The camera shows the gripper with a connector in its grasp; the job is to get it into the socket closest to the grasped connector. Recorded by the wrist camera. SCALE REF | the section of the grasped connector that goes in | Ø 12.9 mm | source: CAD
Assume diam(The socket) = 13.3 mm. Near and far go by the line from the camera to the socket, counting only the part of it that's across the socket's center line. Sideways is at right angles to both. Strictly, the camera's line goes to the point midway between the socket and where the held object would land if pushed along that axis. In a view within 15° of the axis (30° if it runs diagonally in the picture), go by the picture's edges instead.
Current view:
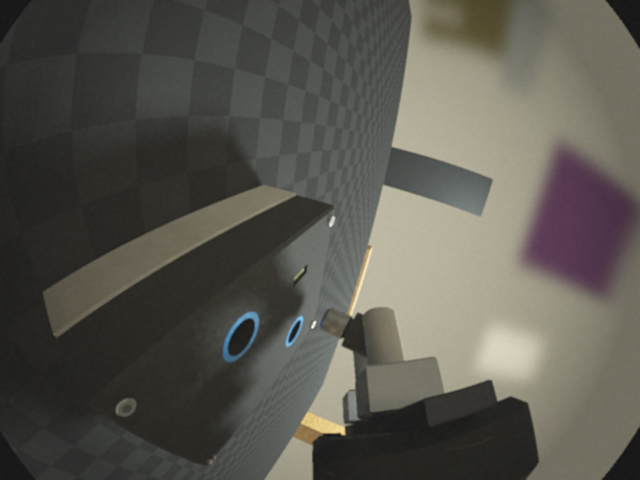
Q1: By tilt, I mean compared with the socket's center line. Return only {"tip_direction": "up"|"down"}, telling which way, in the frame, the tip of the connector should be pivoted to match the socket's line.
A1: {"tip_direction": "down"}

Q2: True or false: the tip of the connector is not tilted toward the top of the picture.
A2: False

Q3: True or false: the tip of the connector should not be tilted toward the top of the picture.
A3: True

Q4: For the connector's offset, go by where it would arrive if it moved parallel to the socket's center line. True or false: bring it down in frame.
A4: True
